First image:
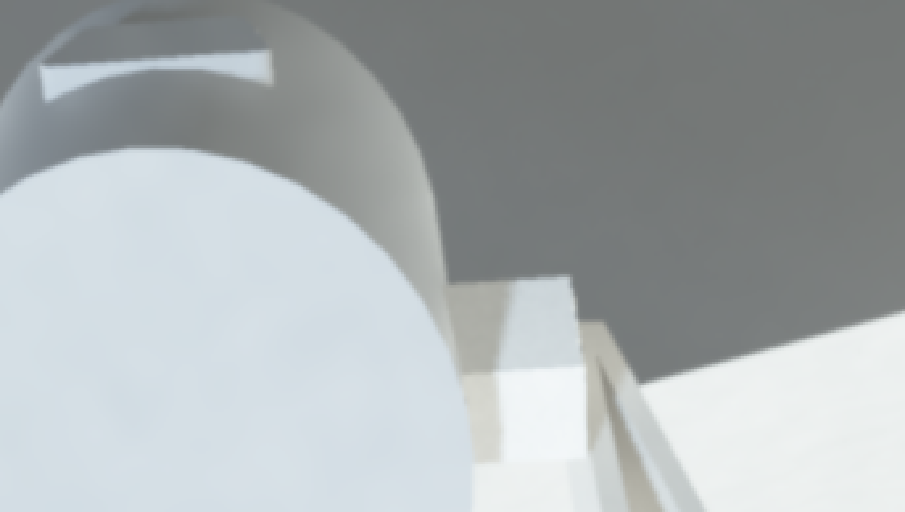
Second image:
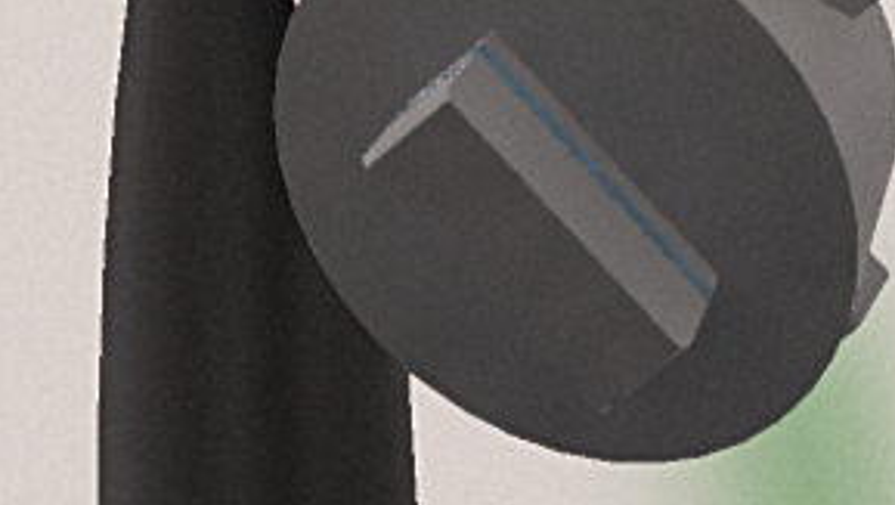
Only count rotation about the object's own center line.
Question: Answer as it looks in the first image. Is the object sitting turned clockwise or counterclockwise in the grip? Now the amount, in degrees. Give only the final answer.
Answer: Counterclockwise, 6°
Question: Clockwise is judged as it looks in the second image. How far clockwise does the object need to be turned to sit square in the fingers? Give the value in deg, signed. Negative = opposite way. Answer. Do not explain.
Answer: -6
